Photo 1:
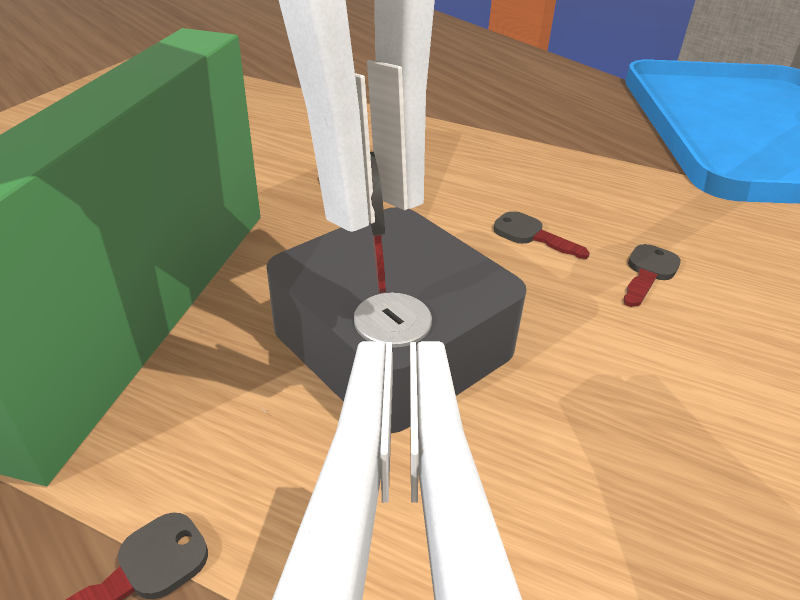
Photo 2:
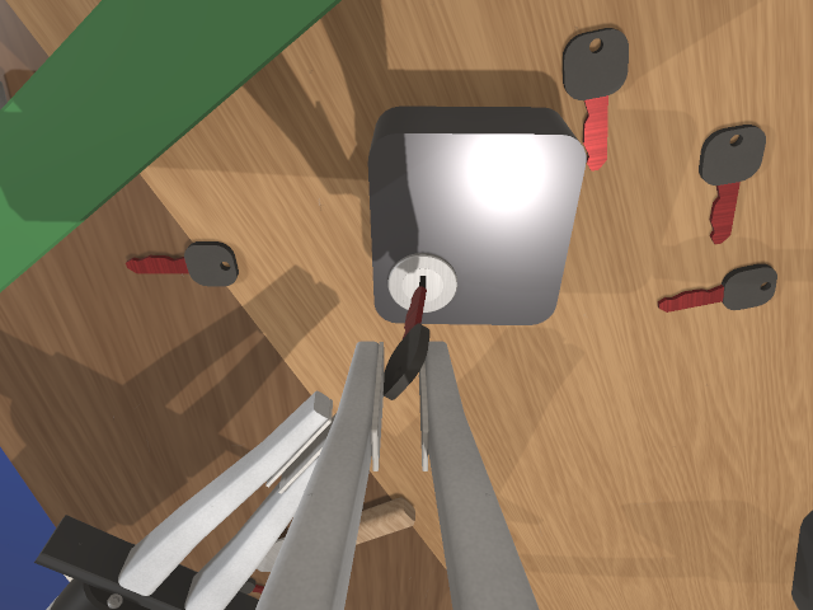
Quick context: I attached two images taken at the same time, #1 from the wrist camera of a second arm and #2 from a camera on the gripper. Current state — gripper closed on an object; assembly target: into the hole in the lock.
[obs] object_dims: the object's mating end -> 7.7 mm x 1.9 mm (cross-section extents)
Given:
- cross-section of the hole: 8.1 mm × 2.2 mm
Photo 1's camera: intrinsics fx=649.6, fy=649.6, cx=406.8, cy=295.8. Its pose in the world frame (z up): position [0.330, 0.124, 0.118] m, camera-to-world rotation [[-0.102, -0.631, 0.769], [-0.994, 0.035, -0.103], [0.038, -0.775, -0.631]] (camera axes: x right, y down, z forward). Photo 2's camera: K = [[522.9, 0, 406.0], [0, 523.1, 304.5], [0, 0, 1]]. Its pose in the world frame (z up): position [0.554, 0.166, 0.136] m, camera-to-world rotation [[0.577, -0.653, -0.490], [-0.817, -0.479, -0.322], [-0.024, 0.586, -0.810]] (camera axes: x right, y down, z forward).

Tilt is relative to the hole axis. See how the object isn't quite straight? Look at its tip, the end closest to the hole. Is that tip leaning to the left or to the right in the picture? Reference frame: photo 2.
Right

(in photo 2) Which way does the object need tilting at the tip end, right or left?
Left

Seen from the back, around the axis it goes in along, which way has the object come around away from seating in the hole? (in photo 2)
Clockwise

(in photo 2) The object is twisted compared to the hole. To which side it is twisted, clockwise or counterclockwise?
Clockwise

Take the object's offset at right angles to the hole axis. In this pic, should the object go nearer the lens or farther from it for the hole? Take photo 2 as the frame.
Farther

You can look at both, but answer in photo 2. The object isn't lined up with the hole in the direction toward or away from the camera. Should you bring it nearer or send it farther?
Farther

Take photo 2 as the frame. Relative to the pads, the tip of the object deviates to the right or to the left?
right

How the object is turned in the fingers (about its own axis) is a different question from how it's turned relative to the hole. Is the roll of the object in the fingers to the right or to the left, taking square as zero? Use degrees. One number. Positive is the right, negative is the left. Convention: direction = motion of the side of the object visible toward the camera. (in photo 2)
32

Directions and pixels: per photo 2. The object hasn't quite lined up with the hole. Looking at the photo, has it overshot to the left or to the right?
It has overshot to the left.

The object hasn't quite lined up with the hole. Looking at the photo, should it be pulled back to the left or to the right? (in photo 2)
It should be pulled back to the right.
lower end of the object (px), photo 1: (382, 290)
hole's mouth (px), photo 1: (392, 316)
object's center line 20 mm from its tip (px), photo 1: (377, 235)
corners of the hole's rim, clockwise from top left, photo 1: (381, 310), (387, 308), (404, 321), (398, 324)
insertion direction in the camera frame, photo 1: [-0.04, 0.77, 0.63]
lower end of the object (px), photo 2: (418, 290)
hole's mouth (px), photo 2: (422, 285)
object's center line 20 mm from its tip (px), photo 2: (411, 329)
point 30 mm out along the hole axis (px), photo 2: (422, 343)
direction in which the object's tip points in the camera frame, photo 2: [0.13, -0.58, 0.80]
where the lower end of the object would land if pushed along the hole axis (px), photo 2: (418, 276)
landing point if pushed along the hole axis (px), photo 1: (381, 311)
